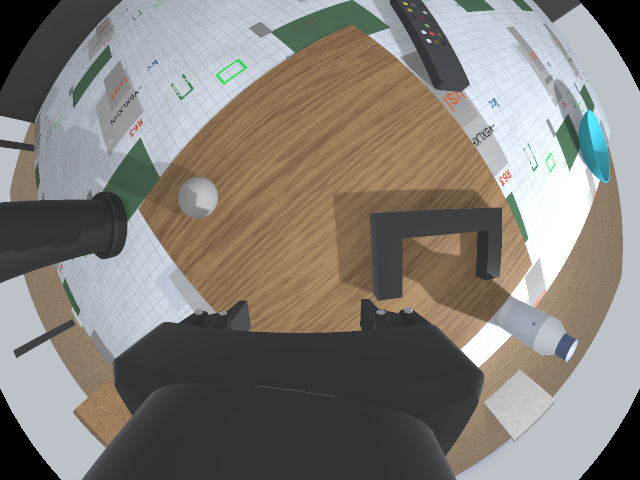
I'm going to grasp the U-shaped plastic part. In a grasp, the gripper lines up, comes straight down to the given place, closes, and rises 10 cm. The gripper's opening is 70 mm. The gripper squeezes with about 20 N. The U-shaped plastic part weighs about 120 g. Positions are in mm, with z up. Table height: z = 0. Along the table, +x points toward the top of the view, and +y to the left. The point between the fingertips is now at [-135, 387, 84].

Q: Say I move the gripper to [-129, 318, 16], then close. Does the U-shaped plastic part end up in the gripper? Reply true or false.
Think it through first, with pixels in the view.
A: Open fingertips: [344, 276] and [415, 272]
Their height above the table: 16 mm
Way in: clear.
The fingers overlap it by 4 mm from their tips.
Width at the pads: 24 mm
Once gripped, the pads press on it head-on.
Weight: about 120 g
Center of mass: [445, 237], 72 mm horizontally from the middle of where it's gripped
The pads can hold that.
Answer: true
